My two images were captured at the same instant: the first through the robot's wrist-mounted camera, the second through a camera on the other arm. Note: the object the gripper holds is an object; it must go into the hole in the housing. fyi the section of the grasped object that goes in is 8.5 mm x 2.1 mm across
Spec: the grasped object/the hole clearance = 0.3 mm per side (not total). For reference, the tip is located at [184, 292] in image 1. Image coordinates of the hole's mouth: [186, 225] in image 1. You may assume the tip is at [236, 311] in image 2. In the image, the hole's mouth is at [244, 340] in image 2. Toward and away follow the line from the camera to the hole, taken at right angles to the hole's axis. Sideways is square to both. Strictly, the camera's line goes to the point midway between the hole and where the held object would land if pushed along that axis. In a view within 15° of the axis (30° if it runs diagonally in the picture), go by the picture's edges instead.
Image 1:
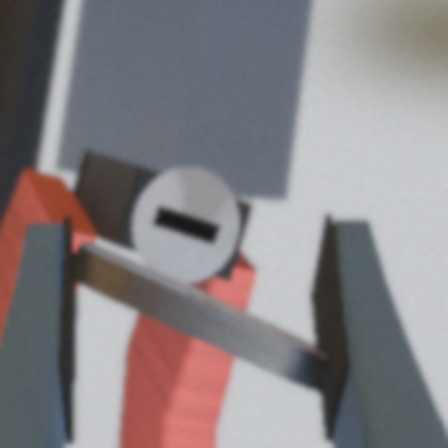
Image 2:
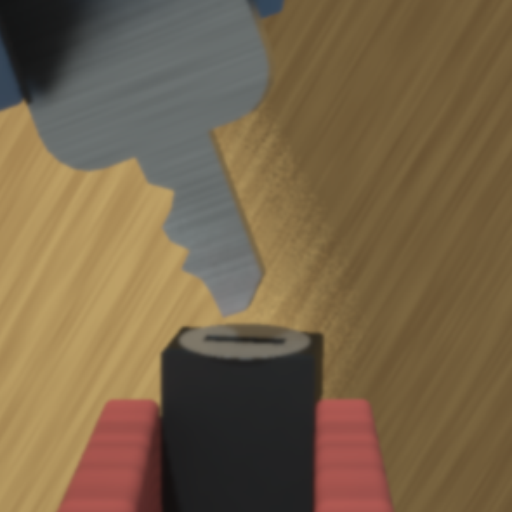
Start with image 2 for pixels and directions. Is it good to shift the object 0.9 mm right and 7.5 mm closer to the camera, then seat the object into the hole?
Not yet. That move goes the wrong way. Swing the object's tail end 21° right and 5° closer to the camera, pivoting on its tip. Twist it 6° counterclockwise, as seen from its tail end. Shift the object 0.9 mm right and 7.5 mm farther from the camera. Then guide it straight in.
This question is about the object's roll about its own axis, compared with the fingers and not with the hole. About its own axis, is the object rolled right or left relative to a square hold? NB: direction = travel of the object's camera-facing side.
left
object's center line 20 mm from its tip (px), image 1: [191, 303]
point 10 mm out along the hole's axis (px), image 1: [218, 237]
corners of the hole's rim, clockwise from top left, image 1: [158, 204], [220, 225], [214, 245], [151, 225]
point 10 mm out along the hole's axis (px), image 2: [246, 251]
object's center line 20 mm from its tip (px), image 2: [169, 132]
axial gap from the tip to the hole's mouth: 5.1 mm
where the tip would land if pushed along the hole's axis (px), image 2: [236, 358]
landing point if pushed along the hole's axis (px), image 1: [169, 284]
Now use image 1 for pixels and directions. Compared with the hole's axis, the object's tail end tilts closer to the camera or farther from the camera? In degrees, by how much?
22° closer
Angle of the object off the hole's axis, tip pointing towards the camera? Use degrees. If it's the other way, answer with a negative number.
-22
